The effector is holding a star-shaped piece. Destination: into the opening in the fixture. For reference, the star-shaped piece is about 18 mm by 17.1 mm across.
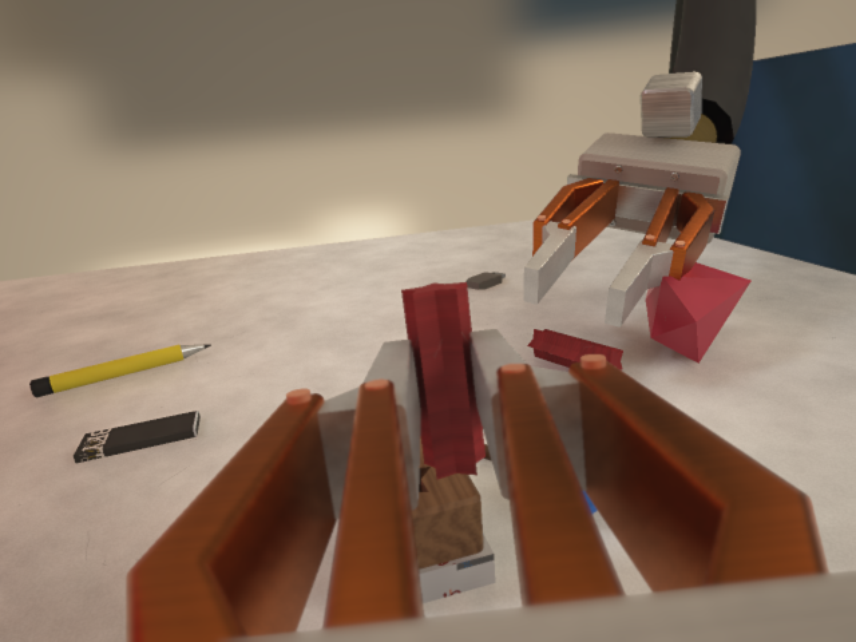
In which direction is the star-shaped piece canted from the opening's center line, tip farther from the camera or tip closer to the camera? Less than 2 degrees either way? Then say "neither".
closer
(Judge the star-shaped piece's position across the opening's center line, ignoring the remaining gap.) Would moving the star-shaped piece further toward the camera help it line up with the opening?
No
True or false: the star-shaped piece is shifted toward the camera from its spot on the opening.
True
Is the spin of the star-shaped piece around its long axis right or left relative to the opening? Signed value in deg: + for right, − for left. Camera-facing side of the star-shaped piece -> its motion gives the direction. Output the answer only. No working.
-14
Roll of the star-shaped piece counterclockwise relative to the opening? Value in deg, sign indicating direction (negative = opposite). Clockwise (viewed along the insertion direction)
-14
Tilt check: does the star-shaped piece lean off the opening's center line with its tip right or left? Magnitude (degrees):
right, 2 degrees
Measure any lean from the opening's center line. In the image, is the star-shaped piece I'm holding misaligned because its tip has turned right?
Yes
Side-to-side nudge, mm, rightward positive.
-16.4 mm
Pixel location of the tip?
(455, 464)
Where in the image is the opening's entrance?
(401, 480)
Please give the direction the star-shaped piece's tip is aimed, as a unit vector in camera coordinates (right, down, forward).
[0.12, 0.97, 0.20]
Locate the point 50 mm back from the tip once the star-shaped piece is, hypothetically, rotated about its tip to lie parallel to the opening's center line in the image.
(442, 298)
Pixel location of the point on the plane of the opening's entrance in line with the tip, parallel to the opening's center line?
(458, 498)
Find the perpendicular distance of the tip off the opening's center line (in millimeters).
20.2 mm
